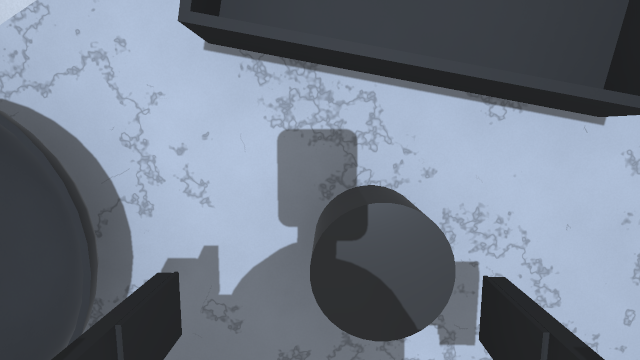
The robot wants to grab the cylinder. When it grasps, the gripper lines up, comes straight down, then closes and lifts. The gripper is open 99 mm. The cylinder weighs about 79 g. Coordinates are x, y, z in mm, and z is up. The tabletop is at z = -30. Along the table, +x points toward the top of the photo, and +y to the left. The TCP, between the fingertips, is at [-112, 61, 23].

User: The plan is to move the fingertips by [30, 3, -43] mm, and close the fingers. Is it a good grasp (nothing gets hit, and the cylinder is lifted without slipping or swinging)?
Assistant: No.
